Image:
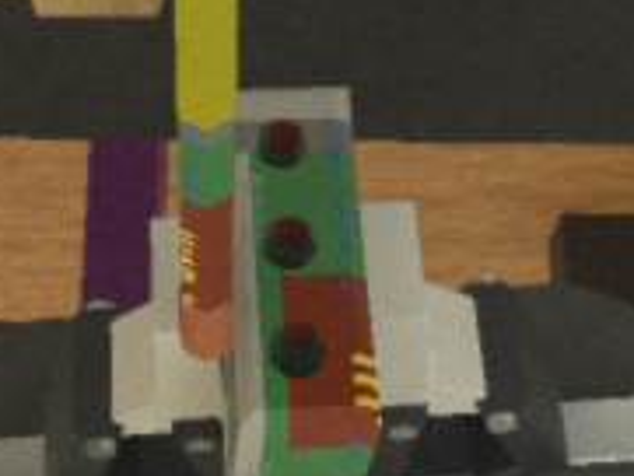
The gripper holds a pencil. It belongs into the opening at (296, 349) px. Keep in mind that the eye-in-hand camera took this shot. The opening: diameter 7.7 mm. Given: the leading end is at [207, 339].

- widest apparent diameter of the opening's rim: 60 px
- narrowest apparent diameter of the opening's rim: 57 px
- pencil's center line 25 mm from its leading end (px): [206, 229]
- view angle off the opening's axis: 20 degrees
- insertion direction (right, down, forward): [-0.01, 0.56, 0.83]
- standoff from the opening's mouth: 1 mm
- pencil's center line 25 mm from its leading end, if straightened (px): [211, 263]
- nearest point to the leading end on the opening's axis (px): [297, 348]
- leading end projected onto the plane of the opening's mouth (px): [207, 341]

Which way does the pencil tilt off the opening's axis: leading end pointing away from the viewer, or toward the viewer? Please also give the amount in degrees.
10 degrees toward

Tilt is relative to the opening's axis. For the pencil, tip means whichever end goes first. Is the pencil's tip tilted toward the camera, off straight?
Yes.

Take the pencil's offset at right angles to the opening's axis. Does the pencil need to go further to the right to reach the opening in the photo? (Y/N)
Y

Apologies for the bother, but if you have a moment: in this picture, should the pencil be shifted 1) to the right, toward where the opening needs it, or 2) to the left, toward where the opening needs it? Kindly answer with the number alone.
1

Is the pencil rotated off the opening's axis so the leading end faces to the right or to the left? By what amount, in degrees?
2 degrees right
